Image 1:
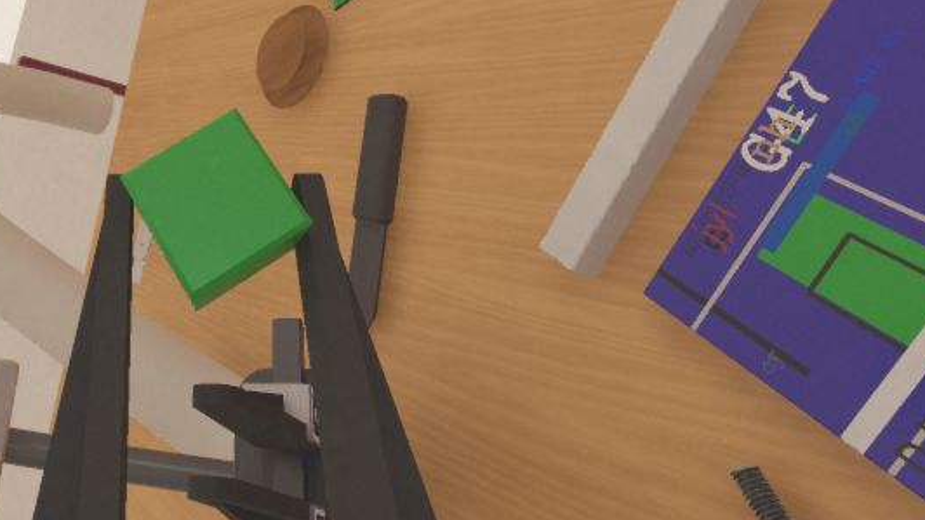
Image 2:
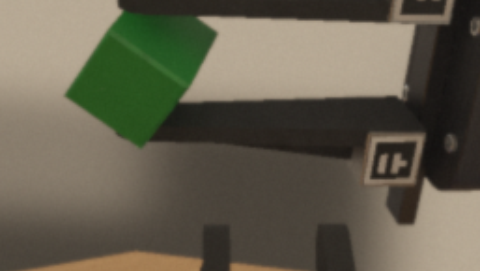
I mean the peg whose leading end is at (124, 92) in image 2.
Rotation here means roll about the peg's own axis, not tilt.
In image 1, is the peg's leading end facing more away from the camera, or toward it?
Away

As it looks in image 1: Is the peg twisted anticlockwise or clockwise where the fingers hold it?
Anticlockwise
